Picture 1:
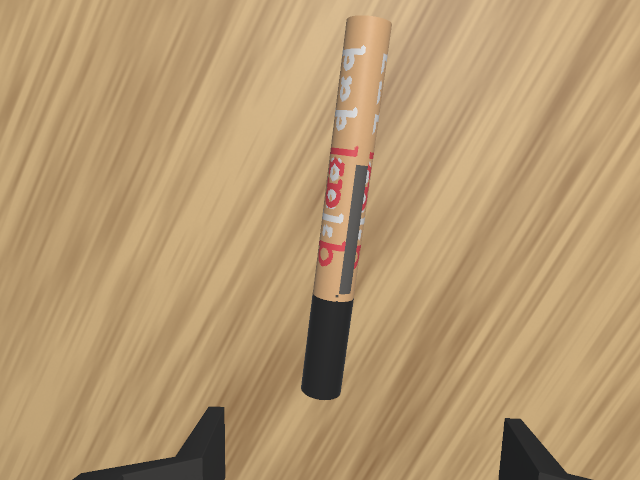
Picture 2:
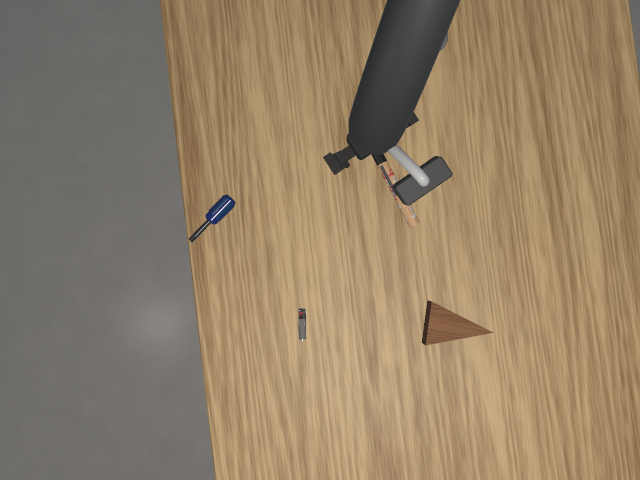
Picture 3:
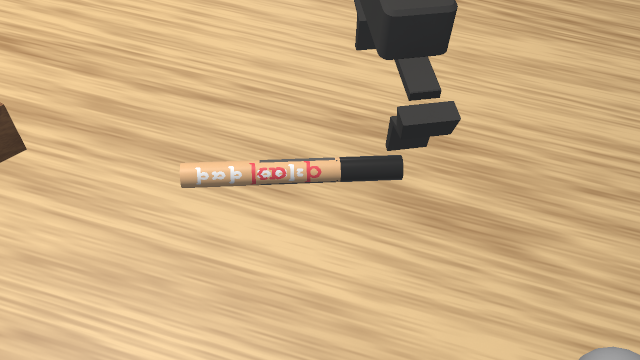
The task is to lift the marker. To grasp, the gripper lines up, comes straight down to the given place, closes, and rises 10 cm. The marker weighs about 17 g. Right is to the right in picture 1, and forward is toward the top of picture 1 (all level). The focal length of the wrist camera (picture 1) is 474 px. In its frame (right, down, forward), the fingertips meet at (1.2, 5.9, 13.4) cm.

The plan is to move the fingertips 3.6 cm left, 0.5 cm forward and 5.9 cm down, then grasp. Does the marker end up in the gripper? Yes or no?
Yes

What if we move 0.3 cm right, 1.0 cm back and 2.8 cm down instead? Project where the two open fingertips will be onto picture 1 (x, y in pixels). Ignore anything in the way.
(254, 421) and (480, 430)
